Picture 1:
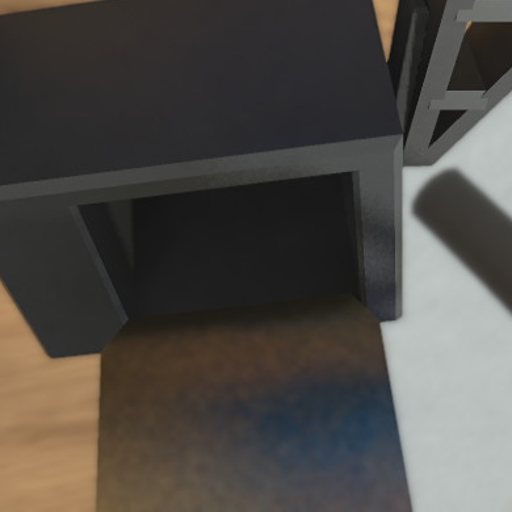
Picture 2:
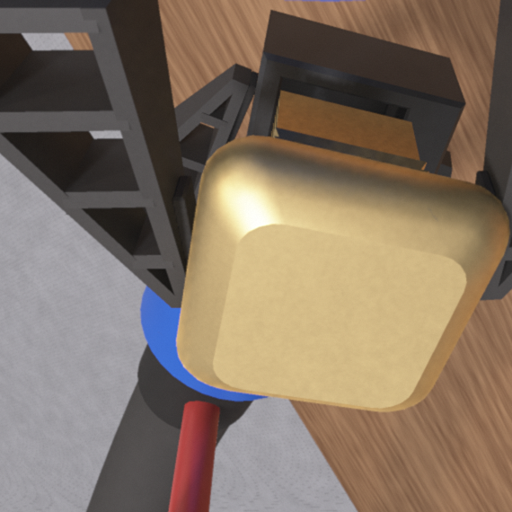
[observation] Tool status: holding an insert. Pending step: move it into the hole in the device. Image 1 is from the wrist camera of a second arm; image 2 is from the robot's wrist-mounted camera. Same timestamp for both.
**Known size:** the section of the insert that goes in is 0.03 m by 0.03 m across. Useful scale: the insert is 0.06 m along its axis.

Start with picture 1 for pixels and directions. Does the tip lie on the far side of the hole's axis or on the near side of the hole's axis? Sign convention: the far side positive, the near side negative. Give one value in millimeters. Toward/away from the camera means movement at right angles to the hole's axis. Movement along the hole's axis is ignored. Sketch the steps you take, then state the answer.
Picture 1: tip at (251,355), hole at (231,264)
Picture 2: tip at (330,152), hole at (330,150)
Let g be the gap along the axis, d the offset away from picture 1's camera, and s the offset to the right in picture 1
s ≈ 1.7 mm
In picture 1 it looks 11.0 mm out along the axis: 0.85 g + 0.52 d = 11.0
In picture 2 it looks 0.6 mm out along the axis: 0.5 g - 0.81 d - 0.3 s = 0.6
Solving: g = 10.0 mm, d = 4.8 mm
Answer: 4.8

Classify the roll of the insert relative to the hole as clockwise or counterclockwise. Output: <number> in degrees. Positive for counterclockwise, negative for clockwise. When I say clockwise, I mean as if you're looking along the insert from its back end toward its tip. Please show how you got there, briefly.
Across its tip, its midline runs from (151,366) to (354,344)
Matched to the hole, that would run from (151,366) to (354,344)
So it's rolled about 0°
Answer: 0

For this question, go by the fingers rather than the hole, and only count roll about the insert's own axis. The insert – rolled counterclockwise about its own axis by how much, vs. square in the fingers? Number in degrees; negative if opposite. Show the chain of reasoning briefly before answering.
Across its tip, its midline runs from (151,366) to (354,344)
Square in the fingers, that would run from (160,377) to (349,331)
So it's rolled about 16° clockwise
Answer: -16
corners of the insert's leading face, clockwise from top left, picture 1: (129,318), (350,293), (358,387), (169,407)
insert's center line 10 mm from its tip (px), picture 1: (258,435)
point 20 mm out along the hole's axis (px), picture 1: (241,420)
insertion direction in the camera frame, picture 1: [-0.04, -0.76, 0.65]
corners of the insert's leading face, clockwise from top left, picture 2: (290,93), (395,118), (366,204), (270,184)
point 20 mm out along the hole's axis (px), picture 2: (331,193)
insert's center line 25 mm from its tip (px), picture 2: (332,212)
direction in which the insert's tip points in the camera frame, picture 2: [-0.05, -0.64, 0.76]
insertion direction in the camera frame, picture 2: [-0.05, -0.65, 0.76]
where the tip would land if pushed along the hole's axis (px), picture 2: (330,132)
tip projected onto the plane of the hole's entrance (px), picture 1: (246,283)
